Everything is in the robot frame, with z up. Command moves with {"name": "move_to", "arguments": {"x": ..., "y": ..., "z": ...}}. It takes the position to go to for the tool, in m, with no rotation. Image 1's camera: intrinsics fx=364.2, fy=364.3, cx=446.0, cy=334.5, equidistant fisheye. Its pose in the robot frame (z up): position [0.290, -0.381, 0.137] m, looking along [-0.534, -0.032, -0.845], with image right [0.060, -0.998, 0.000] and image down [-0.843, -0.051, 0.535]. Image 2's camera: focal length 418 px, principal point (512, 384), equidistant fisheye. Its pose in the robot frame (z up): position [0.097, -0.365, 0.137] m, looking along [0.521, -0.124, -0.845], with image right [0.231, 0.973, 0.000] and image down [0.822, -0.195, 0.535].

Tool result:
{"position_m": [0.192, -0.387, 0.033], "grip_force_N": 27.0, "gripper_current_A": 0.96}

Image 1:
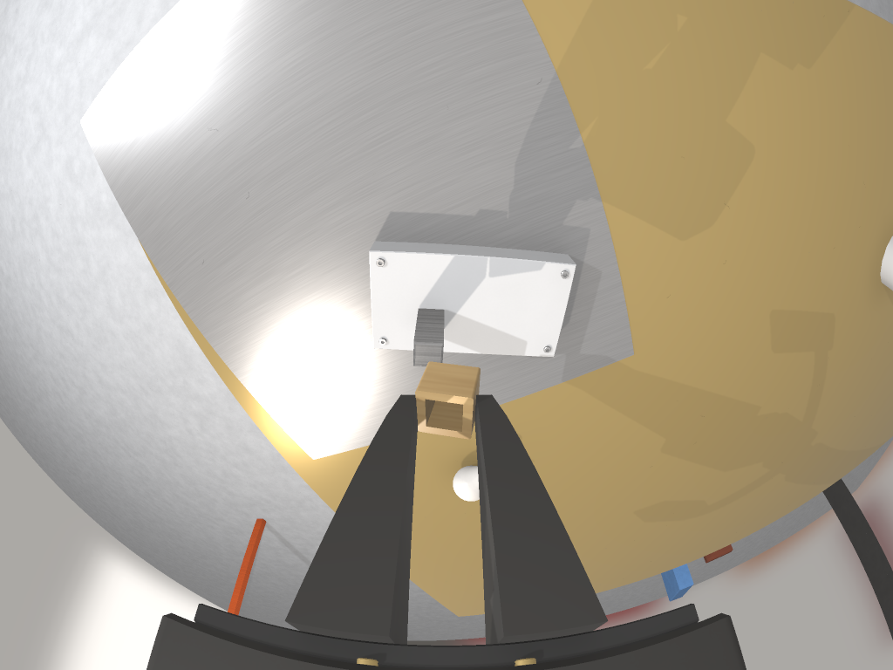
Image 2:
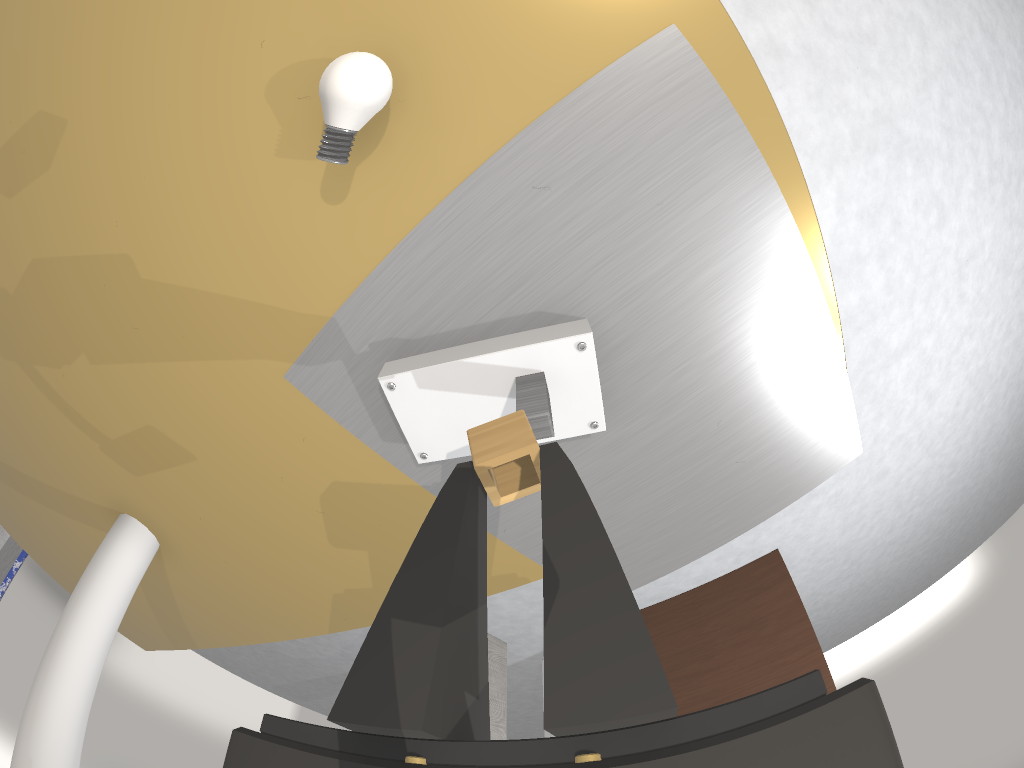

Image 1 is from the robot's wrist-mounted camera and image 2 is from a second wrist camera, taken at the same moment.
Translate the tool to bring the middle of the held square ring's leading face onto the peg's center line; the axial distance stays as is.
{"name": "move_to", "arguments": {"x": 0.198, "y": -0.376, "z": 0.033}}
